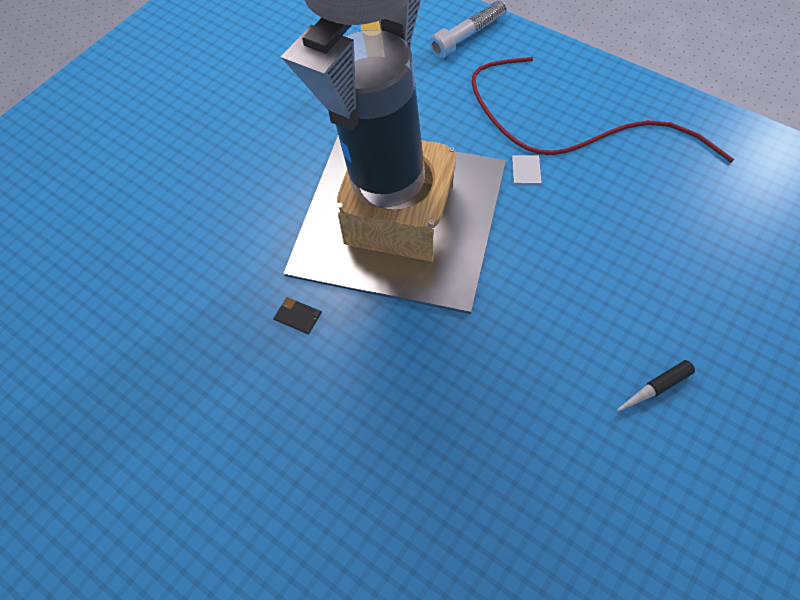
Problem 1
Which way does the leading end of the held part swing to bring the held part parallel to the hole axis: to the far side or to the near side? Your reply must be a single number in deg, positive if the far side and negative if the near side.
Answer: 1
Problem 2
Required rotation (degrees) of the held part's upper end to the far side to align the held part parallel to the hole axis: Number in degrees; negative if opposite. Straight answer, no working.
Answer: -1
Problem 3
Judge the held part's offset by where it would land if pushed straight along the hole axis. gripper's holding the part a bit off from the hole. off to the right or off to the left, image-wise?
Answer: to the left
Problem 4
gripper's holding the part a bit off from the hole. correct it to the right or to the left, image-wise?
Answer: to the right
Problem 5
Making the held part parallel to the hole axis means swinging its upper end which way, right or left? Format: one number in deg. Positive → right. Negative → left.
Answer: 4
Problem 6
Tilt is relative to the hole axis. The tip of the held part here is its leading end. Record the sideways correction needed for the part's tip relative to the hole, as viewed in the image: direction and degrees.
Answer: Left, 4°
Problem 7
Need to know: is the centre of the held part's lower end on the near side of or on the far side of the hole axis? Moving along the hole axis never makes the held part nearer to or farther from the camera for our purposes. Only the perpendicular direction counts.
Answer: Near side
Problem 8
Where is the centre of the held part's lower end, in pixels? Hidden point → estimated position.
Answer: [388, 179]
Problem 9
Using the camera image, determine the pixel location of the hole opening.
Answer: [395, 177]
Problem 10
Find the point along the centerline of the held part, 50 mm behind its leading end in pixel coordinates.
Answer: [379, 133]
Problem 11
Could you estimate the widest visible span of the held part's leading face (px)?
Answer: 69 px
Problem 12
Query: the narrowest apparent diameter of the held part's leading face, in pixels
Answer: 53 px
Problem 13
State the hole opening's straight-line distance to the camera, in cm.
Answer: 54.6 cm
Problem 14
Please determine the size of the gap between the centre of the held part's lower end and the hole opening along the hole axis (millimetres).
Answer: 10.0 mm
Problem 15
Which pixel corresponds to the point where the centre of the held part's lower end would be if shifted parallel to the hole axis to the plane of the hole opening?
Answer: [388, 187]
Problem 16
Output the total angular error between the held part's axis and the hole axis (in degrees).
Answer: 4 degrees
